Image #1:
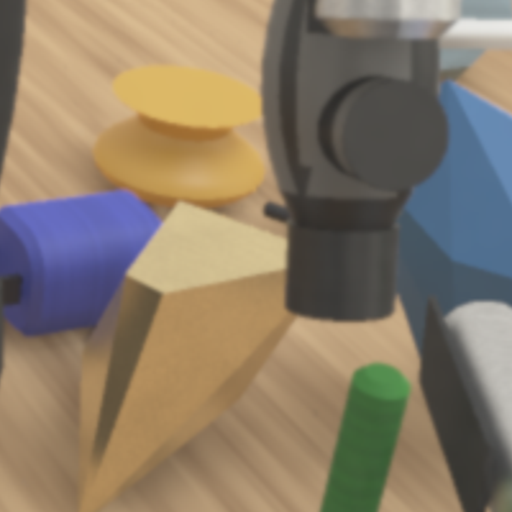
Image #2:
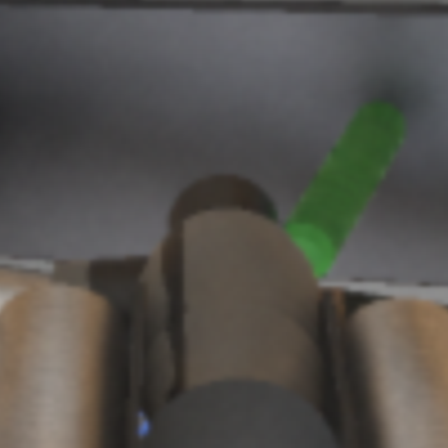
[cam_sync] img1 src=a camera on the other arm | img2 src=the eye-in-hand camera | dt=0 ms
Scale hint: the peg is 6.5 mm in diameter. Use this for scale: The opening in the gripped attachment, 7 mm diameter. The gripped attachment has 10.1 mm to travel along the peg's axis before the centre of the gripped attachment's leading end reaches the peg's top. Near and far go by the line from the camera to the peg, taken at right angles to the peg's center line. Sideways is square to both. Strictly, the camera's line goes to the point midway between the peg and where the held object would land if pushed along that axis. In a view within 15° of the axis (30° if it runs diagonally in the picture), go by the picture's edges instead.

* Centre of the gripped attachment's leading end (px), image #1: (339, 311)
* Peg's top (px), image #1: (383, 373)
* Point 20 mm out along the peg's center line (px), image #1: (425, 206)
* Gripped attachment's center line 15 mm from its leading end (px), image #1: (346, 160)
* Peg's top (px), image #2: (301, 256)
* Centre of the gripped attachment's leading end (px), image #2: (223, 225)
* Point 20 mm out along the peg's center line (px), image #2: (244, 349)
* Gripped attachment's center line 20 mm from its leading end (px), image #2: (228, 307)
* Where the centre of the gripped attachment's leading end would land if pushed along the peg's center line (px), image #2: (252, 183)
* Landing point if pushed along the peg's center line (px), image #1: (320, 394)
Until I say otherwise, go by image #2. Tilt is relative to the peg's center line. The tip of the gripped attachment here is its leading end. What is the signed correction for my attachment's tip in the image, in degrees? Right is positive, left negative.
13.6°
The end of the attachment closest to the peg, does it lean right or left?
It leans left.
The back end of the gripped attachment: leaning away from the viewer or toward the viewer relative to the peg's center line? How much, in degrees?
14.0° toward
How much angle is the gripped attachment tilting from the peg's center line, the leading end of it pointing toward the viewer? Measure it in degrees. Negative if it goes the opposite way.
-14.0
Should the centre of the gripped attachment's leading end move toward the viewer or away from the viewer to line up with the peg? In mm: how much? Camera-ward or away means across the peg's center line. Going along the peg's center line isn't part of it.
4.2 mm away
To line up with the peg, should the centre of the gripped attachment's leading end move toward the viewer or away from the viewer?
Away
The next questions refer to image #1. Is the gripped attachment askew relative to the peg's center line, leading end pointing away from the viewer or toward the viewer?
Toward
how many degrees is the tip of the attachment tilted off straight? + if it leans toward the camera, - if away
+16.6°
